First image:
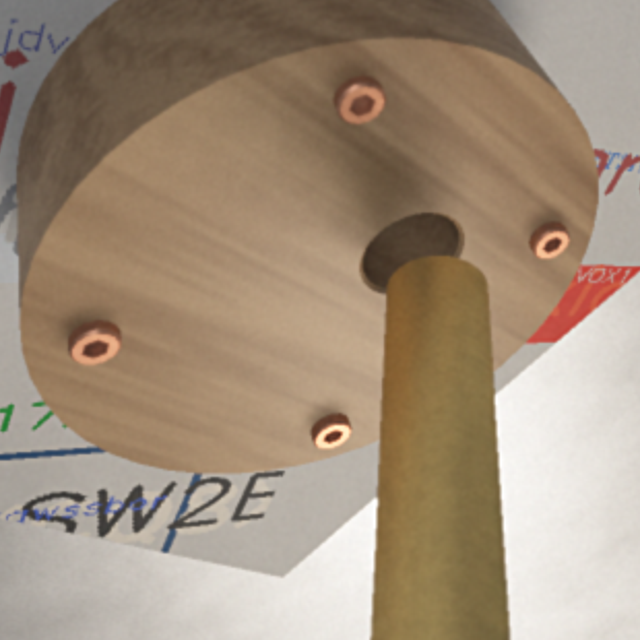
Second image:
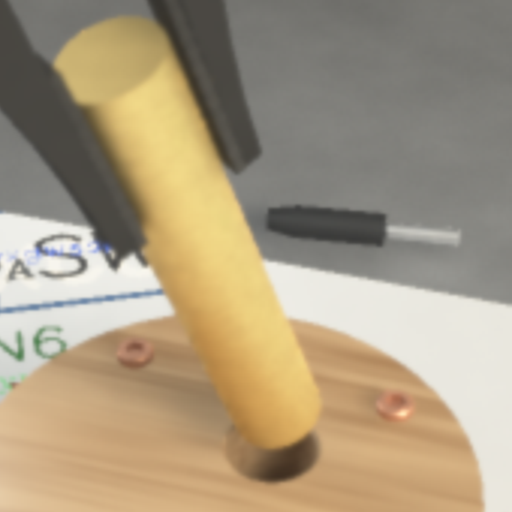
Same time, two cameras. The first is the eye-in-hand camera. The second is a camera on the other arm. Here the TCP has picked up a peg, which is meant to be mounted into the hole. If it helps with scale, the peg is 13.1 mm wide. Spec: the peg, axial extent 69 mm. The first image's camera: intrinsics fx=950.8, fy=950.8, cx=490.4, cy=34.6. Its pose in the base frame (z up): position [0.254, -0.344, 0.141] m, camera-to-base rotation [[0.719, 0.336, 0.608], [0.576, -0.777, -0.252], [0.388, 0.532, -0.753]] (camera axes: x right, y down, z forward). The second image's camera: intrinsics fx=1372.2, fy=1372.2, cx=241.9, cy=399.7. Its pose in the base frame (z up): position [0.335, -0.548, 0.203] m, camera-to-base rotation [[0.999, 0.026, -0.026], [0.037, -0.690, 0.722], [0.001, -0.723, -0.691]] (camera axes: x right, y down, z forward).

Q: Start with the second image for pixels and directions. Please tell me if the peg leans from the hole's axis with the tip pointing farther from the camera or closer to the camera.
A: farther
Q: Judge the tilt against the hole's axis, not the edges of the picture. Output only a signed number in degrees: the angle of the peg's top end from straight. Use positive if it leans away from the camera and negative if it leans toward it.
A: -11.9
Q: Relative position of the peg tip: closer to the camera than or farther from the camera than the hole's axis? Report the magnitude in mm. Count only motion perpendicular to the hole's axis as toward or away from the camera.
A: farther, 0.6 mm
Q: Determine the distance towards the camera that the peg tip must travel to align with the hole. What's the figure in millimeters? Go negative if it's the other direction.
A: 0.6
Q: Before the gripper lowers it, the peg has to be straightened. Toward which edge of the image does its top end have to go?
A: Right
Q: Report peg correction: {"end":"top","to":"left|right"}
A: {"end":"top","to":"right"}
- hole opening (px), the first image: (413, 254)
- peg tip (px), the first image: (437, 291)
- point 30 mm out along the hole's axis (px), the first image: (501, 446)
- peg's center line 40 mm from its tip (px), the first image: (440, 624)
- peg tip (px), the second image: (277, 410)
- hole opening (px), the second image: (271, 446)
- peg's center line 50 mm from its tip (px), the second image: (166, 178)
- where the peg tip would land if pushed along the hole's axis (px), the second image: (276, 443)
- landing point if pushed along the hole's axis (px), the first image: (419, 252)
